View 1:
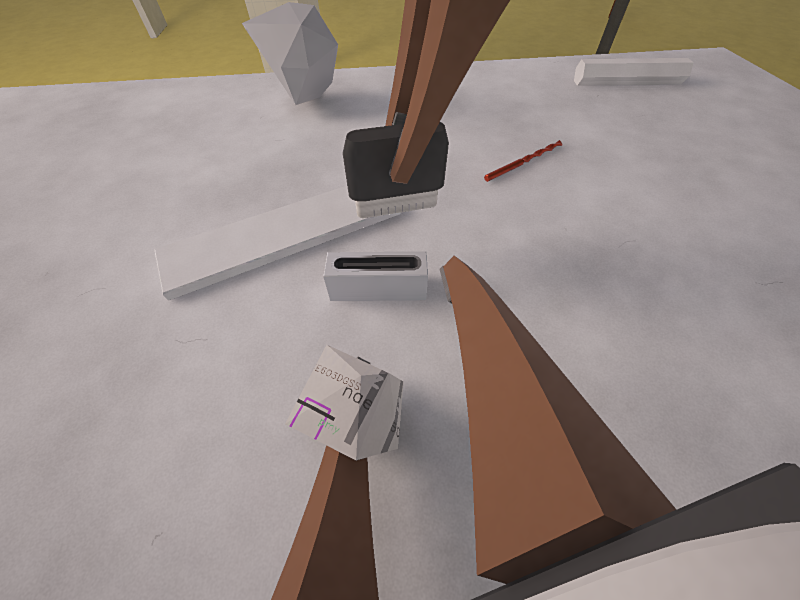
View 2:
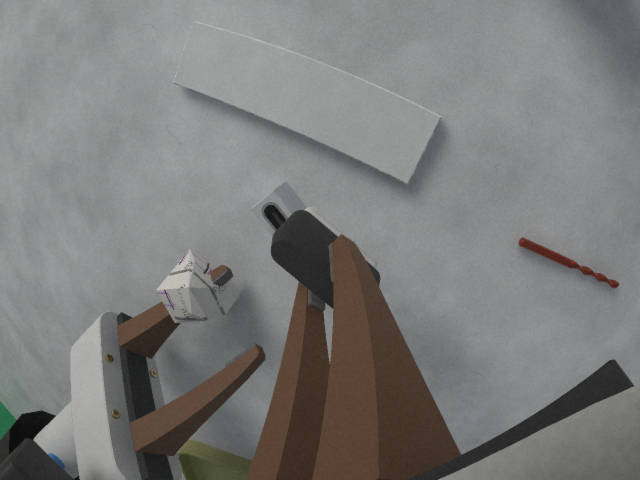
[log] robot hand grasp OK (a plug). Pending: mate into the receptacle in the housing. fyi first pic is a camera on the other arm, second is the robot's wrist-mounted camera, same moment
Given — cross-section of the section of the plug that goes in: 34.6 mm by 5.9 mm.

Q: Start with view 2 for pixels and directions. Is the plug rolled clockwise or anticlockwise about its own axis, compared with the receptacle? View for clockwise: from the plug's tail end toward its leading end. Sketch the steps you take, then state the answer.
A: Across its leading end, its midline runs from (305, 209) to (374, 268)
Matched to the receptacle, that would run from (312, 203) to (366, 273)
So it's rolled about 13° anticlockwise
Answer: Anticlockwise
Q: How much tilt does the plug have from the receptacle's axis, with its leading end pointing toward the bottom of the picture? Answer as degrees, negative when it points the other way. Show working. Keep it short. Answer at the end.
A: Leading end at (340, 239)
30 mm back along its center line: (322, 277)
If it were straight, that would be at (322, 276)
The difference has a component of 0.7 px toward the bottom of the picture
At about 2.95 px/mm, that's 0.7 / 2.95 = 0.2 mm
Its tail end leans asin(0.2 / 30) = 0° that way
Answer: 0
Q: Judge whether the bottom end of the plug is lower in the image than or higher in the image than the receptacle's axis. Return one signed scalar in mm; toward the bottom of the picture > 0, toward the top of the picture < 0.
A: -6.1
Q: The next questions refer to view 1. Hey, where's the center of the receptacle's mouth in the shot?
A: (376, 263)
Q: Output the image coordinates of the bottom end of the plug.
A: (397, 208)
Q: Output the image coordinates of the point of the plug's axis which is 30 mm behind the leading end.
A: (396, 141)
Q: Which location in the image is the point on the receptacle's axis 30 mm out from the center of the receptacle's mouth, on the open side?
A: (370, 203)
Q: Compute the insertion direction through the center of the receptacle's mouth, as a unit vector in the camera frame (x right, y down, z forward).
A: [0.01, 0.59, 0.80]
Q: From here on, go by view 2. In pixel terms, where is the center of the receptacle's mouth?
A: (292, 239)
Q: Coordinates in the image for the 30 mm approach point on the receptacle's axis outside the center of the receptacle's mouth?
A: (267, 270)
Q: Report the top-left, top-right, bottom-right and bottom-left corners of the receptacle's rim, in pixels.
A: (261, 210), (272, 202), (323, 267), (312, 274)
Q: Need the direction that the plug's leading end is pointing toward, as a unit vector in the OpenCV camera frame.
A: [0.22, -0.37, 0.90]
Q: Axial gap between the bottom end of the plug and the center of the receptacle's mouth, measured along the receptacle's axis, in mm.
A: 10.8 mm
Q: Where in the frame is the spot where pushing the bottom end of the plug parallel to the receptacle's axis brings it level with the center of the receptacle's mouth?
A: (345, 229)
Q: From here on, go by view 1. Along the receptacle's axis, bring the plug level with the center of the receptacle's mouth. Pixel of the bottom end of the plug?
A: (397, 227)
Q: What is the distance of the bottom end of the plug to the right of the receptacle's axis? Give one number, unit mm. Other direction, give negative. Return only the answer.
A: 10.0
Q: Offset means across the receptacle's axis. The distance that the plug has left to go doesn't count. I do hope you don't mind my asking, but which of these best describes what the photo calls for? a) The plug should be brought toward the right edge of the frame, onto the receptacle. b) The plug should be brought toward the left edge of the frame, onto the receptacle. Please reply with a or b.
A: b
